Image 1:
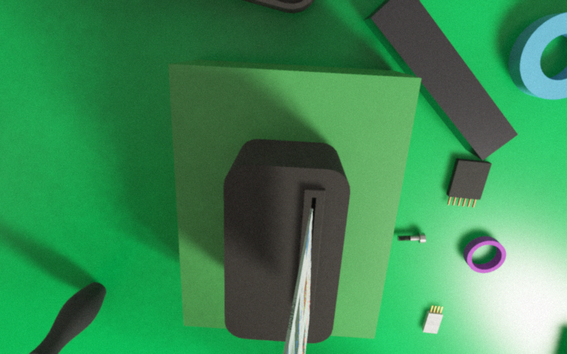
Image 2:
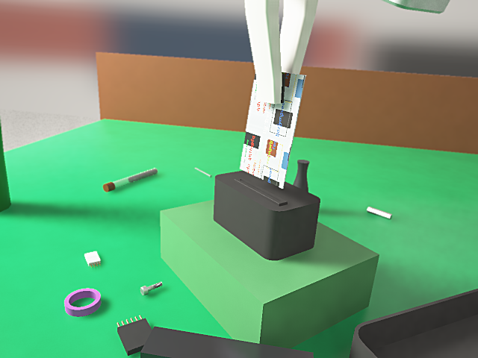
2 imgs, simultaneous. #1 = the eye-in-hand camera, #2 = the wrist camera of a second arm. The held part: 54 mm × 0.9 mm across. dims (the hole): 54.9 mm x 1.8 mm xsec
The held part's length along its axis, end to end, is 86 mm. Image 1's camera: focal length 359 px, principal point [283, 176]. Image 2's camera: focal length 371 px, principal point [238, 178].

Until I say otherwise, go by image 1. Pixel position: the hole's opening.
[309, 253]
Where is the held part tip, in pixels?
[309, 267]
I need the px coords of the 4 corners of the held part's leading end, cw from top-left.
[310, 211], [312, 211], [309, 316], [307, 316]
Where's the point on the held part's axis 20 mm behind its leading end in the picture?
[305, 298]
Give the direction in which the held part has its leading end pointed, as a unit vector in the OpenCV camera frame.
[0.15, -0.34, 0.93]
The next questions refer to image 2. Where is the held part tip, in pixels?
[260, 178]
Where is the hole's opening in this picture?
[259, 189]
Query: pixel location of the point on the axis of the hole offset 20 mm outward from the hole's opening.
[261, 166]
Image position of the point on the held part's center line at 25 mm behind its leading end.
[265, 148]
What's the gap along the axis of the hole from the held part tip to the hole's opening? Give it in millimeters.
10.1 mm
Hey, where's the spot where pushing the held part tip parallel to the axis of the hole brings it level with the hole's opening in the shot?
[259, 189]
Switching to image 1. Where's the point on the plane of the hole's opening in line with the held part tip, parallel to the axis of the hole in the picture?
[309, 253]
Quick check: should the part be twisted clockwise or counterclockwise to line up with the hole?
clockwise
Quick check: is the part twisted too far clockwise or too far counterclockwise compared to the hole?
counterclockwise
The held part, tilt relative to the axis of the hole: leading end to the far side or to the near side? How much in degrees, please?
Far side, 1 degree
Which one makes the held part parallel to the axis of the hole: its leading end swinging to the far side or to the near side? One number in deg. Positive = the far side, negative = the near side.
-1
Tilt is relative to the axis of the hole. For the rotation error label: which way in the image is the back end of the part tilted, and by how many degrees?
Left, 6°
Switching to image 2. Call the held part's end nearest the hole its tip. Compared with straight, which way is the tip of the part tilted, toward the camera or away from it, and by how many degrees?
Toward the camera, 4°
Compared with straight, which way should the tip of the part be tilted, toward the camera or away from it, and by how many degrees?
Away from the camera, 4°
